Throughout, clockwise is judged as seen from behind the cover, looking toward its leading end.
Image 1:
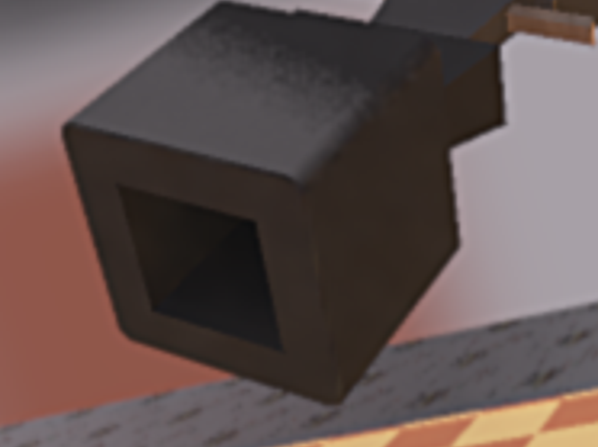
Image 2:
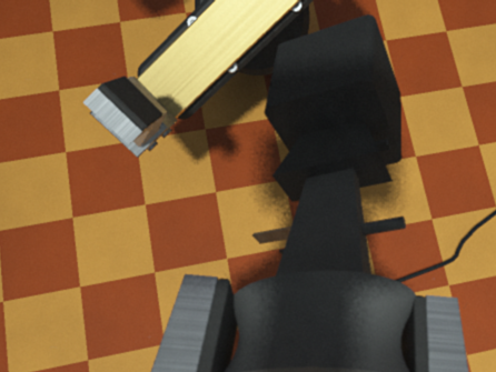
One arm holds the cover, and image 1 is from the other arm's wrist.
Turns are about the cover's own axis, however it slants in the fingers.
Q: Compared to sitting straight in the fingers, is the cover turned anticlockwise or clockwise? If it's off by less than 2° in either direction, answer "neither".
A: anticlockwise
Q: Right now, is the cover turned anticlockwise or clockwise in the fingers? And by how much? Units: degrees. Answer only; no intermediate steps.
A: 26° anticlockwise
